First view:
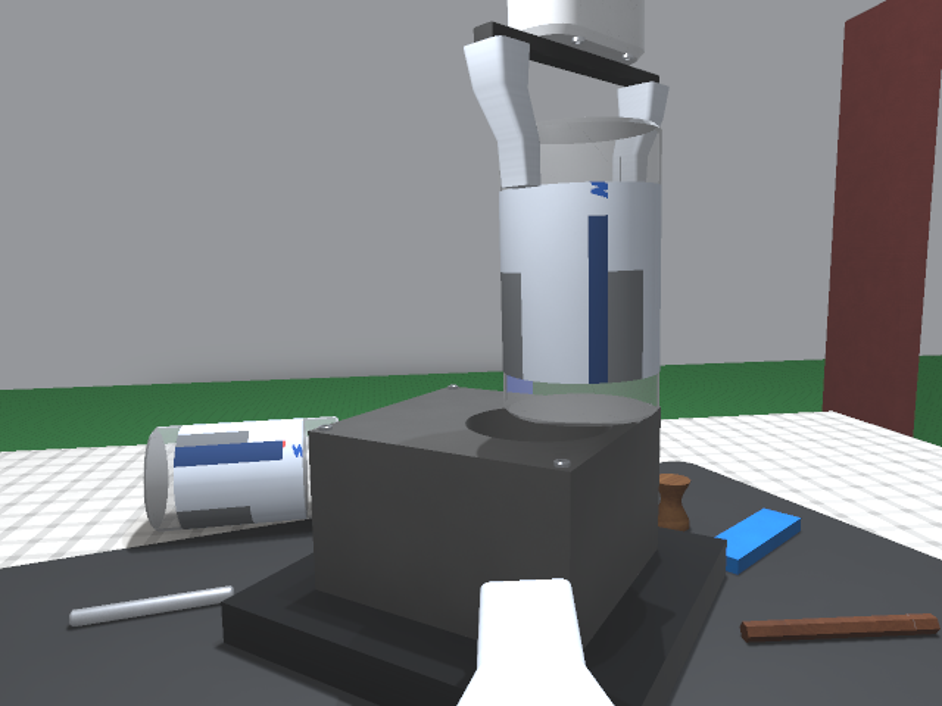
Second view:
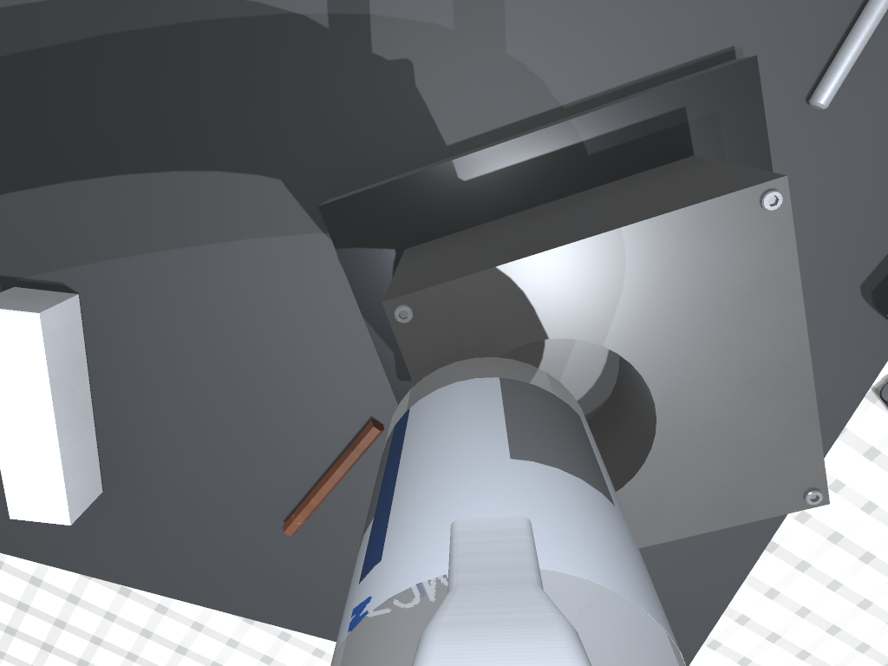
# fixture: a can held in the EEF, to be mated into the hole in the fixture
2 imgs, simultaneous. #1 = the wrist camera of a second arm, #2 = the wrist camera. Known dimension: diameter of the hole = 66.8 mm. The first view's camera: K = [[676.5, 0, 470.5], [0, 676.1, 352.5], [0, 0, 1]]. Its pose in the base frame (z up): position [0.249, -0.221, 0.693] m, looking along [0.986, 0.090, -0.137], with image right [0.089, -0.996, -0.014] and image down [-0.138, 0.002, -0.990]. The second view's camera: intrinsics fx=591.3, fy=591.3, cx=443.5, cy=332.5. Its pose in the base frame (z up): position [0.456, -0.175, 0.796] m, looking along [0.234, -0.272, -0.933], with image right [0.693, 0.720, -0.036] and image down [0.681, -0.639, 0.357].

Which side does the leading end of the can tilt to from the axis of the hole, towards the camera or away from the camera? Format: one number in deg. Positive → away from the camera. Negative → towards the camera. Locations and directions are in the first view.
1

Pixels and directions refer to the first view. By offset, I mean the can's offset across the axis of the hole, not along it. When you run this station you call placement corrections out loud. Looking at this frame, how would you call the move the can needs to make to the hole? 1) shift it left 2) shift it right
1

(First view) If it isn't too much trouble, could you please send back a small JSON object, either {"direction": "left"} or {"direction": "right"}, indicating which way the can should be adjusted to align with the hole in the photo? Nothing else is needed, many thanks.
{"direction": "left"}

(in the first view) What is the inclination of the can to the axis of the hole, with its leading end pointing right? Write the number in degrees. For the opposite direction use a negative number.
1

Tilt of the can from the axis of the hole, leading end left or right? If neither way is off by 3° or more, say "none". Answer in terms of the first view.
none

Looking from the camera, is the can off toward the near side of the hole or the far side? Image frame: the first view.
Near side
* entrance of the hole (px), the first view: (538, 422)
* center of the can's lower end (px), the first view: (580, 408)
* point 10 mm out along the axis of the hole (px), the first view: (538, 400)
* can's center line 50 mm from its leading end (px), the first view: (579, 291)
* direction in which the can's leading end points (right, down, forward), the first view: [0.03, 0.99, 0.15]
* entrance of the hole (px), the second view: (556, 430)
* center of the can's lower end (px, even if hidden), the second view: (487, 447)
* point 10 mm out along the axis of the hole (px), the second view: (560, 445)
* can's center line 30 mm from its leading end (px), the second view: (491, 504)
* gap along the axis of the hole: 10.0 mm
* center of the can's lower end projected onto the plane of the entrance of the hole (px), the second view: (486, 432)
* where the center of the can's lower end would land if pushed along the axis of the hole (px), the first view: (580, 431)
